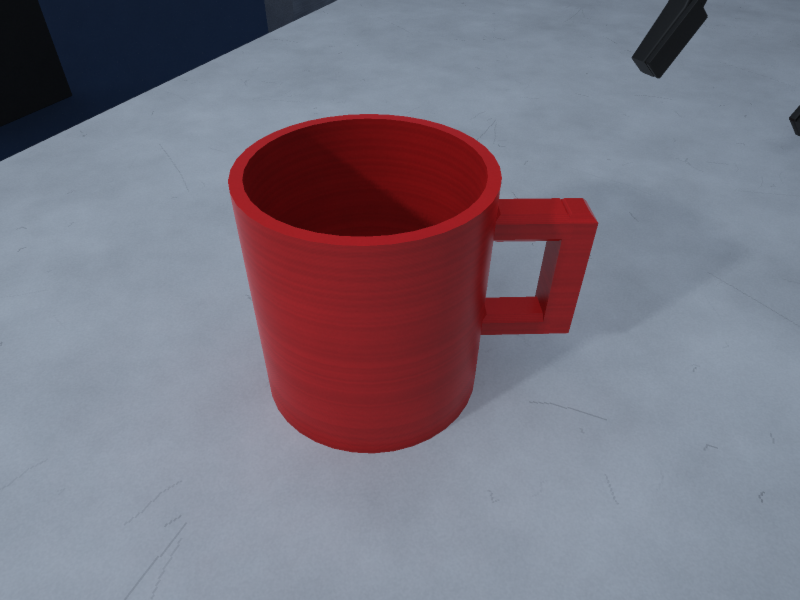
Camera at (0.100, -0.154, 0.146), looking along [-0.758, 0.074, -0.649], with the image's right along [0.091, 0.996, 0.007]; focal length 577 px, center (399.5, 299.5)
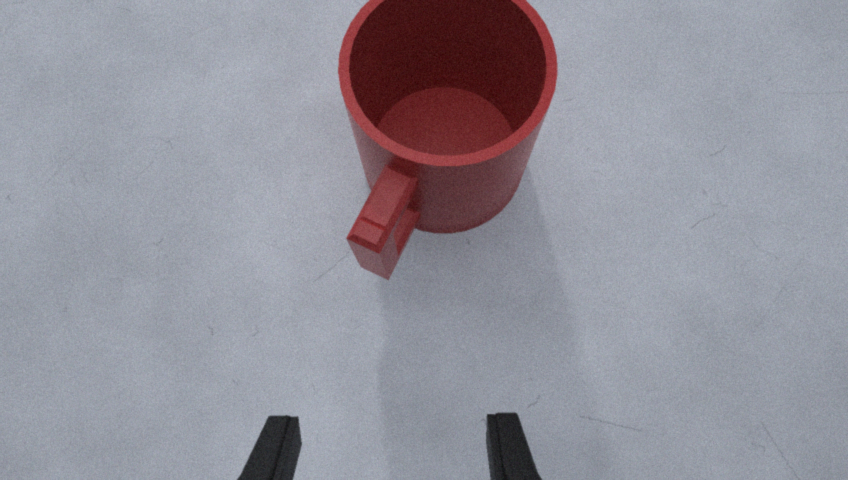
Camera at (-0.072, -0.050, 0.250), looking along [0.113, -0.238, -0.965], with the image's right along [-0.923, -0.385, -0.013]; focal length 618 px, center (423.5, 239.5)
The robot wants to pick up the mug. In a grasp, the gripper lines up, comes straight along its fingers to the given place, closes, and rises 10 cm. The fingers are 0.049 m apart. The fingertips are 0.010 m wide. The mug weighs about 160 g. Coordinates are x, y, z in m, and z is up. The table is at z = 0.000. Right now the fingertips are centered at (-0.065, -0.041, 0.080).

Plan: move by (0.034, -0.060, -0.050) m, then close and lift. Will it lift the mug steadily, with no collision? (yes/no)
yes

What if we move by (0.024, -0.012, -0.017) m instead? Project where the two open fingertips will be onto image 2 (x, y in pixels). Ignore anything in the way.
(257, 356) and (420, 354)
